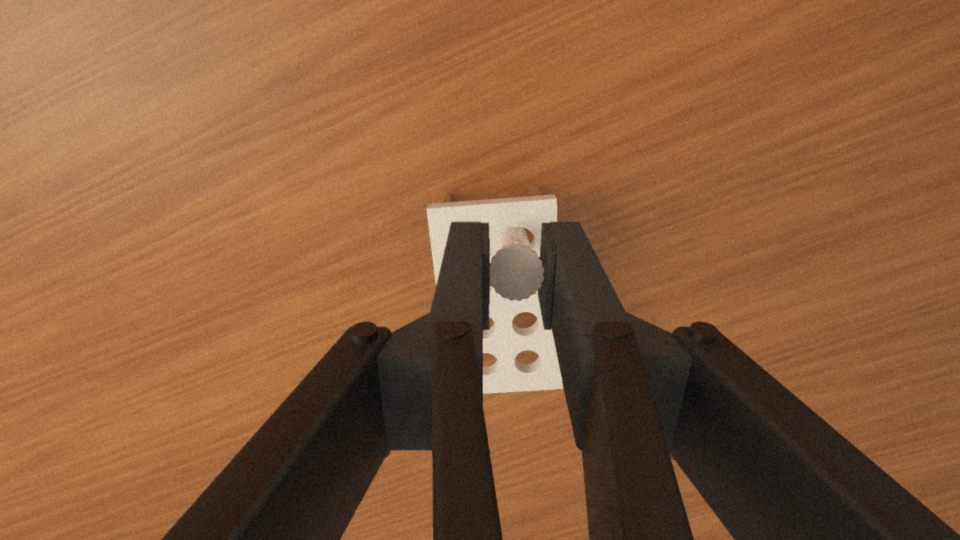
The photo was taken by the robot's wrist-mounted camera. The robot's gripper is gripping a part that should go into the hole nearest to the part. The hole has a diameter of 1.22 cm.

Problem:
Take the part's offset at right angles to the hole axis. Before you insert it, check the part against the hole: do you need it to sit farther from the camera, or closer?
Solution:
Farther
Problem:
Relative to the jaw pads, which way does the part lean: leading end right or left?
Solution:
Right
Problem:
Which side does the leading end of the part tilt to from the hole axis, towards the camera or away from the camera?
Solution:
Away
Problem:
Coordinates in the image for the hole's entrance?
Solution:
[520, 241]
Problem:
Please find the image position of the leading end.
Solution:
[513, 238]
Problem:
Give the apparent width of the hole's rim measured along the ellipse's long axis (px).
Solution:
29 px
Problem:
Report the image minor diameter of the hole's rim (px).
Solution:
27 px
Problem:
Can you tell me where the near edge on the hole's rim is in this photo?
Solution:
[518, 227]
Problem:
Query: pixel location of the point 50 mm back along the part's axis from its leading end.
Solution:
[514, 254]
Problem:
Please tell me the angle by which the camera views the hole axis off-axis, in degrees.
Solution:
19 degrees
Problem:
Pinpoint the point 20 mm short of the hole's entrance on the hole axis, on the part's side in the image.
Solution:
[523, 258]
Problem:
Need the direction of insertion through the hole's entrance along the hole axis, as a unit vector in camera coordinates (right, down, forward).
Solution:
[0.02, -0.37, 0.93]
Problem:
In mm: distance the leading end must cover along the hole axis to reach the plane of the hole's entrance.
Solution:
4.9 mm
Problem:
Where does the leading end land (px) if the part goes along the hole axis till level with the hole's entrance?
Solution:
[513, 235]
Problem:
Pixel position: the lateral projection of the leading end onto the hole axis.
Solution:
[521, 245]
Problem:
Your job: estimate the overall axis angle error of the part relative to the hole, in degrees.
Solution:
13 degrees
